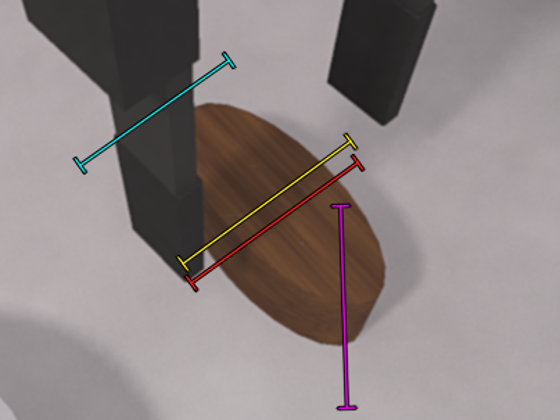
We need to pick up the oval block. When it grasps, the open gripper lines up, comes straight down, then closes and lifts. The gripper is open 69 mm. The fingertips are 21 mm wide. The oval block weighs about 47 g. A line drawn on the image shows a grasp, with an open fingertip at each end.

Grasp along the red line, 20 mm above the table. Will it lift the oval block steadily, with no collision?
Yes
